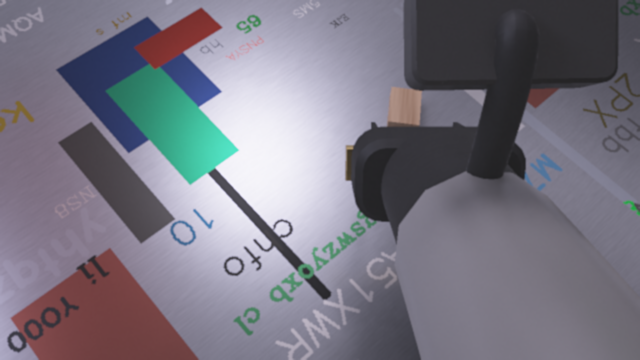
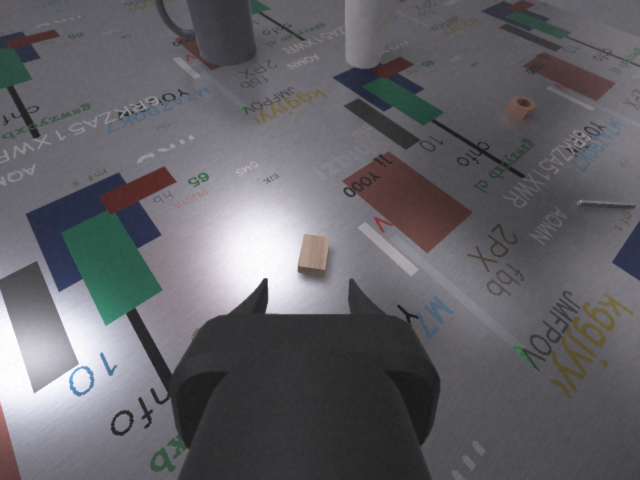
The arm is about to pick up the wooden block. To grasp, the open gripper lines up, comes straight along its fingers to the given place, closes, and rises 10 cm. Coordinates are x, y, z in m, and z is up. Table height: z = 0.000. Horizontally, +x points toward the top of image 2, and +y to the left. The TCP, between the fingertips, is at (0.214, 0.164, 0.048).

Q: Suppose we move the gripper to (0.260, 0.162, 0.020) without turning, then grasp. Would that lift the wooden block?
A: No

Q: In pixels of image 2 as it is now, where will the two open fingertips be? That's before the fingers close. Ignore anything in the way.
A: (280, 245) and (343, 246)

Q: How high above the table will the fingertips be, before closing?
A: 0.020 m
